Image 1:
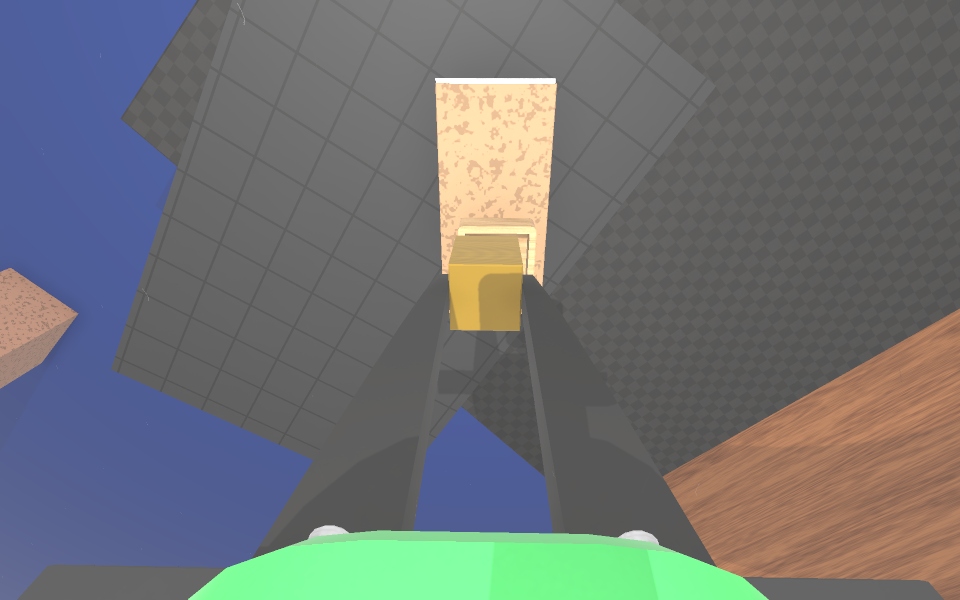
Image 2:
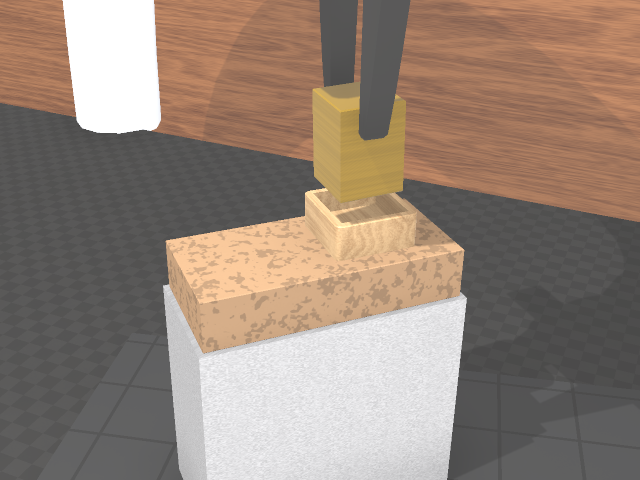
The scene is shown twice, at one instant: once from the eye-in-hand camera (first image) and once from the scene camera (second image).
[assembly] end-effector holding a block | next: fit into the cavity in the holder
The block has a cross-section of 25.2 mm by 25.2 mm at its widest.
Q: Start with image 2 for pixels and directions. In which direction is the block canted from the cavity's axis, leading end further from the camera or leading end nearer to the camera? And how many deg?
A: further, 1 deg
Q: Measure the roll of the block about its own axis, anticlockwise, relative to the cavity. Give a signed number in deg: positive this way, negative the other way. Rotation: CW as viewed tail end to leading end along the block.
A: 0
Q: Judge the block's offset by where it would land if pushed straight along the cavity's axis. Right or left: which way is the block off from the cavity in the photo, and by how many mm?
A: Left, 1.1 mm
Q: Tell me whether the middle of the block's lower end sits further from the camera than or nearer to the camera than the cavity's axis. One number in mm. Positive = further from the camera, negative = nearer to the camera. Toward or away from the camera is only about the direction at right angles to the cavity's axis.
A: -5.5
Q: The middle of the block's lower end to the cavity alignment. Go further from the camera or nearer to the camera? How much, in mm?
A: further, 5.5 mm
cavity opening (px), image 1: [496, 263]
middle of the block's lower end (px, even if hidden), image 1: [486, 264]
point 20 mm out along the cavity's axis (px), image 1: [497, 281]
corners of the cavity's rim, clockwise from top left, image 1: [464, 233], [529, 233], [526, 292], [465, 291]
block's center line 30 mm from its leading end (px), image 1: [485, 292]
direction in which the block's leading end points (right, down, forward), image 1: [0.03, -0.41, 0.91]
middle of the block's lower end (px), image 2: [357, 184]
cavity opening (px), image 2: [359, 201]
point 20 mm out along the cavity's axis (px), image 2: [361, 154]
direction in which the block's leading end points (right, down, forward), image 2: [0.01, 0.87, 0.49]
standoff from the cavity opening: 10.0 mm
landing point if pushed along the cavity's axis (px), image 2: [356, 208]
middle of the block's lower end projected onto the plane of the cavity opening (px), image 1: [486, 256]
